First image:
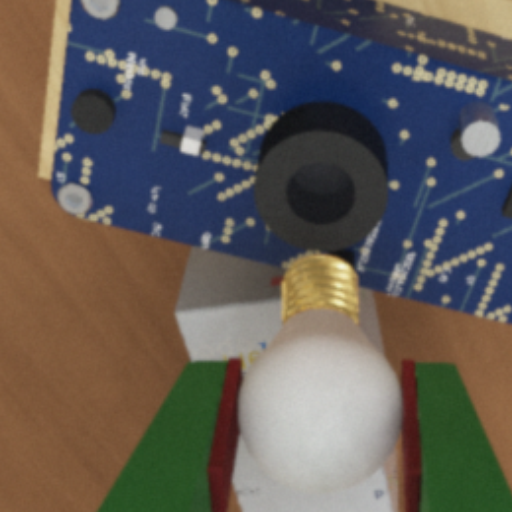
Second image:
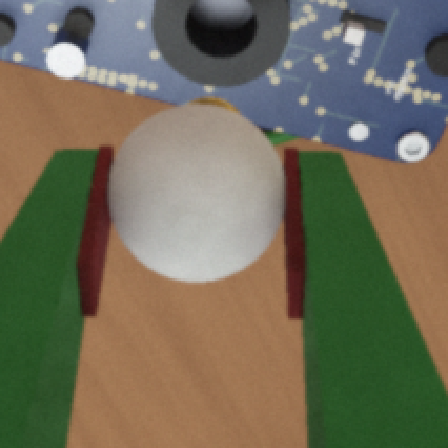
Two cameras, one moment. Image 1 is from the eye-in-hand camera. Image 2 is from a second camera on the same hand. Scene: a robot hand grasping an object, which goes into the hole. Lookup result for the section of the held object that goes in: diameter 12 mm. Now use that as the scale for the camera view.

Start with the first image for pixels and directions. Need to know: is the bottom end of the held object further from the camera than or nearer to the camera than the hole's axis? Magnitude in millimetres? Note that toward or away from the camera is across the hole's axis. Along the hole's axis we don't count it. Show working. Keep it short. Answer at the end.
The first image: leading end at (320, 280), hole at (320, 193)
The second image: leading end at (209, 131), hole at (221, 25)
Let g be the gap along the axis, d the offset away from the first image's camera, and s the offset to the right in the first image
s ≈ 0.9 mm
In the first image it looks 13.4 mm out along the axis: 0.48 g + 0.88 d = 13.4
In the second image it looks 16.5 mm out along the axis: 0.4 g - 0.91 d - 0.03 s = 16.5
Solving: g = 33.9 mm, d = -3.3 mm
Final answer: nearer, 3.3 mm

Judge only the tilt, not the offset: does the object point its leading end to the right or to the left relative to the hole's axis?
left

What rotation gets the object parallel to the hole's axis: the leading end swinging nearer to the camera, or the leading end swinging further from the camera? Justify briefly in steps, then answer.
If it were straight, the object would be seen about 33° from end-on
It's seen about 45° from end-on
Its tail end leans 45 - 33 = 12° further from the camera, so its leading end points nearer to the camera
Final answer: further

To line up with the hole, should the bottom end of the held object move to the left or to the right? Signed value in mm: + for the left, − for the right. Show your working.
Leading end at (320, 280), hole at (320, 193)
Gap along the axis ≈ 33.8 mm
Pushed straight in, it lands at (326, 179)
Its miss has a component of 5.0 px to the right
Scale that way ≈ 5.4 px/mm
Offset = 5.0 / 5.4 = 0.9 mm
Final answer: 0.9
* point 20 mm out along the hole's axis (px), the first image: (316, 250)
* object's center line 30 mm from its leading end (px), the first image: (320, 431)
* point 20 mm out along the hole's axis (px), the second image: (218, 74)
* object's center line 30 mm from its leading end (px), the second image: (195, 203)
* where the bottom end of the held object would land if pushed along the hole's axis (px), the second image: (214, 41)

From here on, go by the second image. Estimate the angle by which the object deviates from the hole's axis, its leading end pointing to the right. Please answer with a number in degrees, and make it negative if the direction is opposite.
3

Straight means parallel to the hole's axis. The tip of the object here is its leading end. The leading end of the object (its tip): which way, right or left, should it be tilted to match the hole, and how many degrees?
Left, 3°

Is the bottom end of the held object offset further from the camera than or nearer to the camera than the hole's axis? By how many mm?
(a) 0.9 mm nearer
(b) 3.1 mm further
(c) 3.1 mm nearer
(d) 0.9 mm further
b

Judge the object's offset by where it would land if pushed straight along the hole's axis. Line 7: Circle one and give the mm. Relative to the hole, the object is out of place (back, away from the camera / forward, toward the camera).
Back, away from the camera, 3.1 mm
